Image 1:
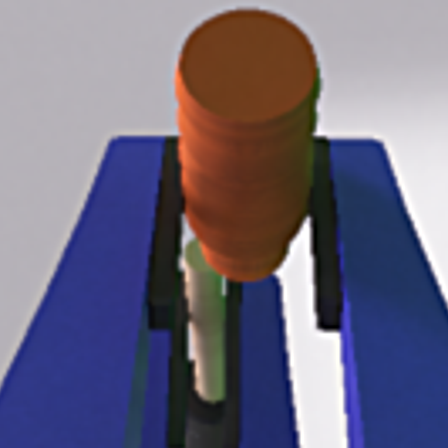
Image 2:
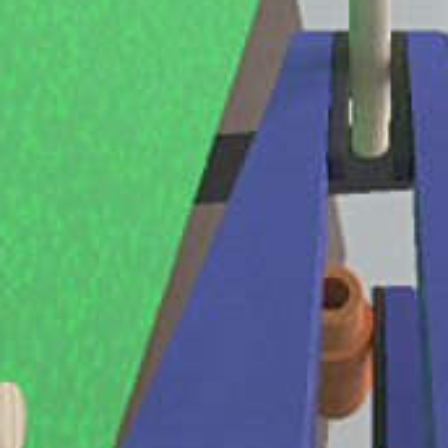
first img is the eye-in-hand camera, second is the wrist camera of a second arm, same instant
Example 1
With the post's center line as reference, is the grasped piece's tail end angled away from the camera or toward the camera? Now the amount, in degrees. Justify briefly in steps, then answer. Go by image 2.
Leading end at (331, 293)
30 mm back along its center line: (334, 377)
If it were straight, that would be at (336, 376)
The difference has a component of 0.5 px toward the camera
At about 5.73 px/mm, that's 0.5 / 5.73 = 0.1 mm
Its tail end leans asin(0.1 / 30) = 0° that way
Final answer: 0 deg
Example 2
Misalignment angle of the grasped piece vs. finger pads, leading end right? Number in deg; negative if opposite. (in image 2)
0
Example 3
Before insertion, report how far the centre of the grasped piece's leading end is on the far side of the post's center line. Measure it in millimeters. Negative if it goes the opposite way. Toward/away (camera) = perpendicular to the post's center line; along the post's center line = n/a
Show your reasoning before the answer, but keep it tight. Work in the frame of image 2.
Image 2: leading end at (331, 293), post at (369, 142)
Image 1: leading end at (246, 241), post at (203, 253)
Let g be the gap along the axis, d the offset away from image 2's camera, and s the offset to the right in image 2
s ≈ -6.4 mm
In image 2 it looks 22.9 mm out along the axis: 0.59 g - 0.8 d - 0.03 s = 22.9
In image 1 it looks 0.9 mm out along the axis: 0.45 g + 0.88 d + 0.13 s = 0.9
Solving: g = 24.3 mm, d = -10.5 mm
Final answer: -10.5
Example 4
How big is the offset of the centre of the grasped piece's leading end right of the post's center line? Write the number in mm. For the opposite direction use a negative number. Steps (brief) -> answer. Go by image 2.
Leading end at (331, 293), post at (369, 142)
Gap along the axis ≈ 24.1 mm
Pushed straight on, it lands at (326, 206)
Its miss has a component of 44.9 px left
Scale that way ≈ 7.06 px/mm
Offset = 44.9 / 7.06 = 6.4 mm
Final answer: -6.4
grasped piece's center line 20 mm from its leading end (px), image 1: (247, 144)
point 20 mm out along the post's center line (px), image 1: (197, 176)
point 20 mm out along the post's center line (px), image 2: (369, 218)
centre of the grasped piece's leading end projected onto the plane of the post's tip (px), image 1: (247, 330)
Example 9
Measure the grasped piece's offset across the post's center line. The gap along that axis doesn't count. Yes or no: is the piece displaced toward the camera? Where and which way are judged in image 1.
Yes
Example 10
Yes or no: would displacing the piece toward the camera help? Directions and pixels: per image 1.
No
